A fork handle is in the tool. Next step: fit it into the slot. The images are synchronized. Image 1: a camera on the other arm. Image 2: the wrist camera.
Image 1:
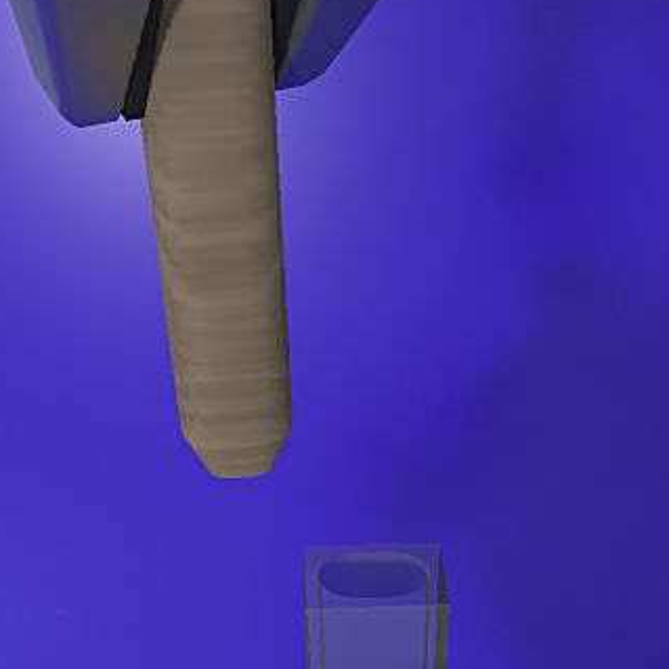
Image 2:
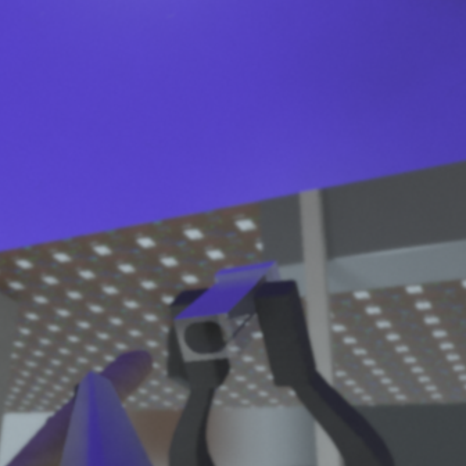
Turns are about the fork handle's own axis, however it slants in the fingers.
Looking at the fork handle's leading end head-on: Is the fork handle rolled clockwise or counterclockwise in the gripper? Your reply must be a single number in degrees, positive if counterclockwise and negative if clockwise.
27.8
